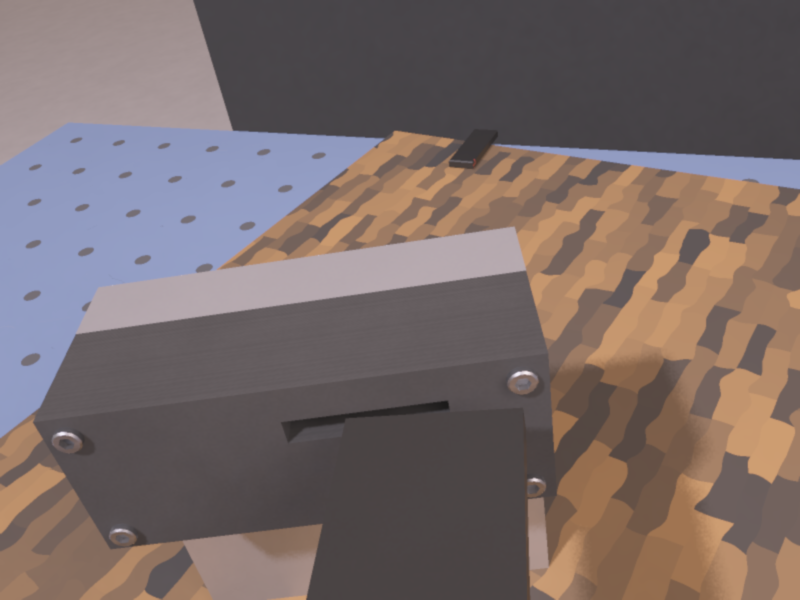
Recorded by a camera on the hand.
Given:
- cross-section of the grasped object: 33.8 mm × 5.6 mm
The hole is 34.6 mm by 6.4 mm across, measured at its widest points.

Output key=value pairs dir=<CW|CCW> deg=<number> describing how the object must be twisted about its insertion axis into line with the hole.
dir=CW deg=2

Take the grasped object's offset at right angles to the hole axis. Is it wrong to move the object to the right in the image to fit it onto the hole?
Yes

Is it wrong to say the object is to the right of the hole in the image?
No

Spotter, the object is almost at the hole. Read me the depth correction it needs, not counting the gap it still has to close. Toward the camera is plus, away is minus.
-8.4 mm

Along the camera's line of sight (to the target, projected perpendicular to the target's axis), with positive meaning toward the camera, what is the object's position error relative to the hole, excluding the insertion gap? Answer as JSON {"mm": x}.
{"mm": 8.4}

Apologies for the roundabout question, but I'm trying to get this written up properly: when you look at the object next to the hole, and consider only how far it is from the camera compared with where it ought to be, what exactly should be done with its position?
Move it farther from the camera

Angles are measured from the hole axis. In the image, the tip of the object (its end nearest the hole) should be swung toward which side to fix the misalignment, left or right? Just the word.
left

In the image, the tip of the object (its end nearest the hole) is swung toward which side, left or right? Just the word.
right

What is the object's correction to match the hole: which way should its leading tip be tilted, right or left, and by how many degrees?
Left, 7 degrees
